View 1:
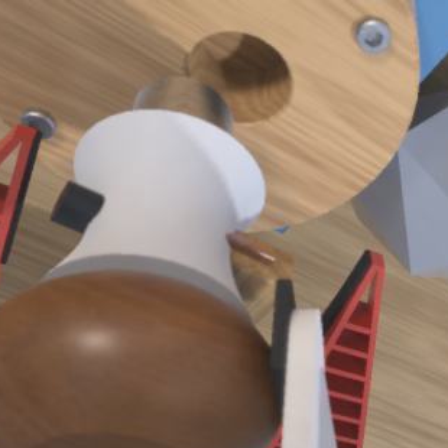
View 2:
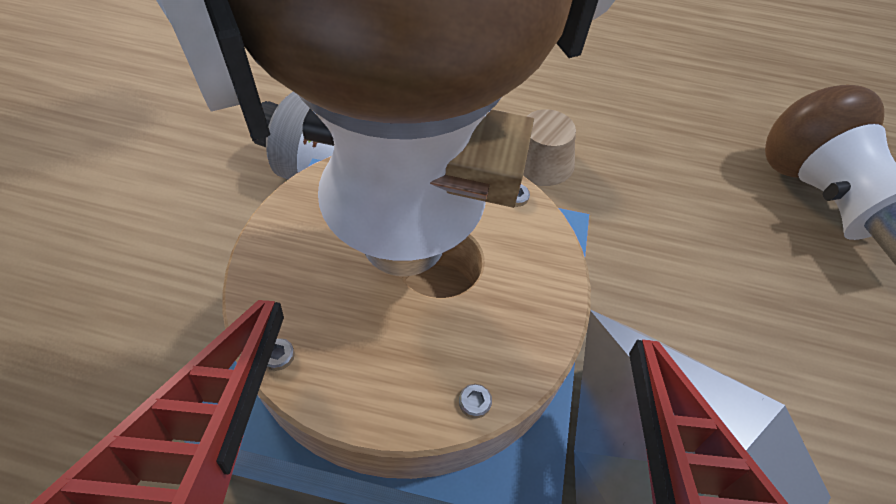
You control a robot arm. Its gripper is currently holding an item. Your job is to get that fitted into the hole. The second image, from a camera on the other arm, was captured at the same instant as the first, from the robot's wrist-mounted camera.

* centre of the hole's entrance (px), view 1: (238, 81)
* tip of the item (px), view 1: (184, 115)
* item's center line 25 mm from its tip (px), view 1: (166, 213)
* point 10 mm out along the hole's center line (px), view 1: (234, 113)
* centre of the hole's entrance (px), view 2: (440, 259)
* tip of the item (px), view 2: (403, 242)
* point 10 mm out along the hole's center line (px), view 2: (441, 234)
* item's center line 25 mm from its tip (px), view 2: (402, 165)
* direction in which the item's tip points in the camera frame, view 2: [-0.06, 0.53, 0.84]
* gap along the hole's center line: 11 mm
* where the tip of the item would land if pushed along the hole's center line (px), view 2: (404, 270)
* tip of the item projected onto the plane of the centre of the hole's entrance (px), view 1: (192, 79)
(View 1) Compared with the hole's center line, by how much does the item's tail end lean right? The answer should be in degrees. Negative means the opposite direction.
1
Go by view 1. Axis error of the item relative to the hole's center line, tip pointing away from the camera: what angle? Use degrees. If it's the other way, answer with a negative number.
-2
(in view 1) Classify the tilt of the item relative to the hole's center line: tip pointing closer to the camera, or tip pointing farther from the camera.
closer
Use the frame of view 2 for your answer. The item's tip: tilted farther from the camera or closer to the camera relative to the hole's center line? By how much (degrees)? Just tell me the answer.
2° farther
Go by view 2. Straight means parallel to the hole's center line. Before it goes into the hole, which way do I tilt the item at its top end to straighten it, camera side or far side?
Far side
